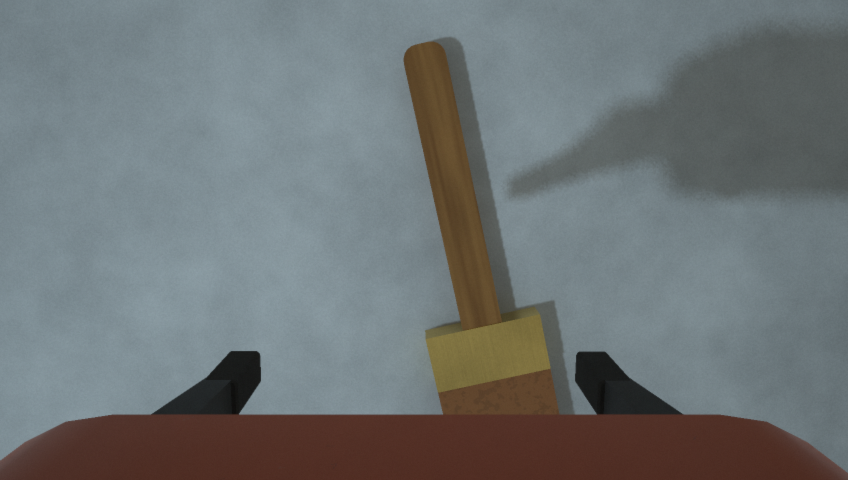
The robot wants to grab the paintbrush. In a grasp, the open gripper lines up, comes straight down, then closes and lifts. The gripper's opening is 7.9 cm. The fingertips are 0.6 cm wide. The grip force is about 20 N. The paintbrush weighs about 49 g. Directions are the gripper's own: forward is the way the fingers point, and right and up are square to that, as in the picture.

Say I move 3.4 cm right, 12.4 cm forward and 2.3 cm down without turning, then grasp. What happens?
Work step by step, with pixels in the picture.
Open fingertips: (405, 317) and (576, 317)
Their height above the table: 0.3 cm
Way in: clear.
The fingers overlap it by 1.0 cm from their tips.
Width at the pads: 3.8 cm
Once gripped, the pads press on it about 10° from head-on.
Weight: about 49 g
Center of mass: (479, 315), 0.8 cm horizontally from the middle of where it's gripped
The pads can hold that.
Answer: It's held firmly, and lifts cleanly.
